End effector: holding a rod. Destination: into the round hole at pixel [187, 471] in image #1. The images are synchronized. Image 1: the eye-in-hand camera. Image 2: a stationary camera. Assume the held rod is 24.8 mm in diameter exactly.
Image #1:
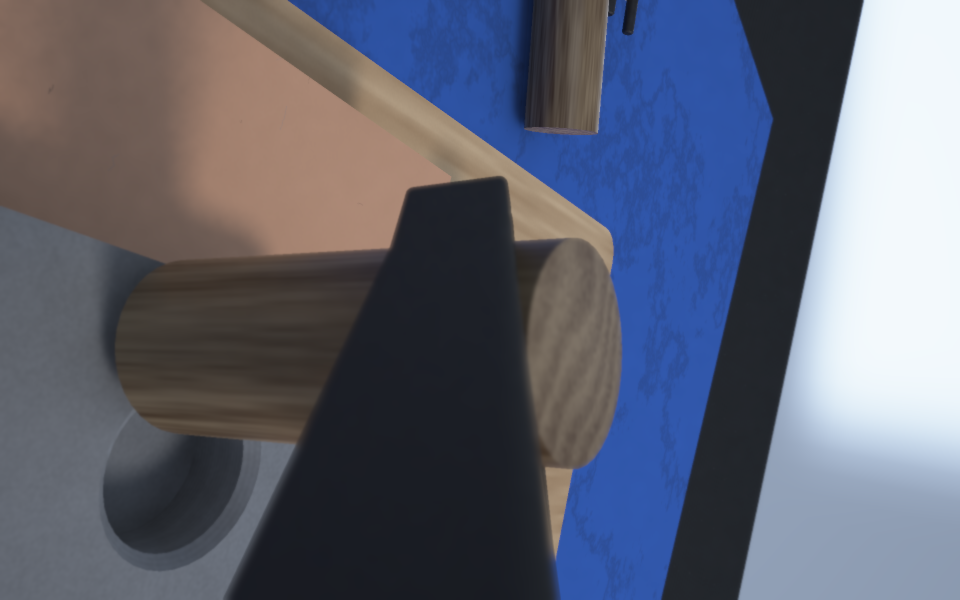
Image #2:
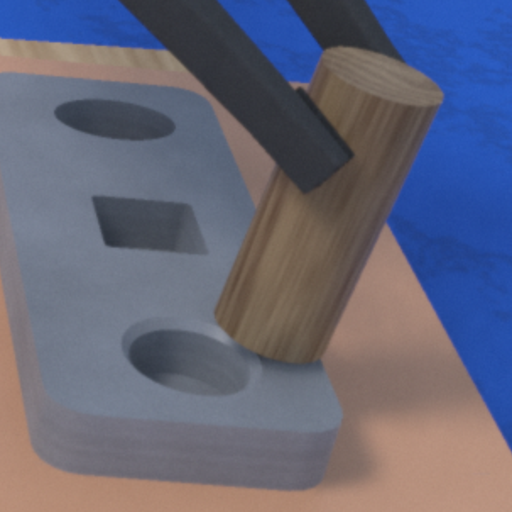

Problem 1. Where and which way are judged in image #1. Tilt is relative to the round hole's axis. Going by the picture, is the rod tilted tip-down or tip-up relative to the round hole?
tip-down
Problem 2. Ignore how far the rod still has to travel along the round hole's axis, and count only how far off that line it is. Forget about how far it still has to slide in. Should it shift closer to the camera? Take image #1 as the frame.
No
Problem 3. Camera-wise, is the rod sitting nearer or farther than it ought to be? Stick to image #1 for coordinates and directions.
nearer
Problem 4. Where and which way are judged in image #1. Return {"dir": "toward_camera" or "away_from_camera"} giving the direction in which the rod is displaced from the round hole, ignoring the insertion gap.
{"dir": "toward_camera"}
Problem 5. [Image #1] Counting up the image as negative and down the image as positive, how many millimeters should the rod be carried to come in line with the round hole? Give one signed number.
+17.4 mm
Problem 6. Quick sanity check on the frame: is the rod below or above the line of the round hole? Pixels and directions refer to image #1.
Above
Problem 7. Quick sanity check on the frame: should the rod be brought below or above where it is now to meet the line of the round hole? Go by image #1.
Below
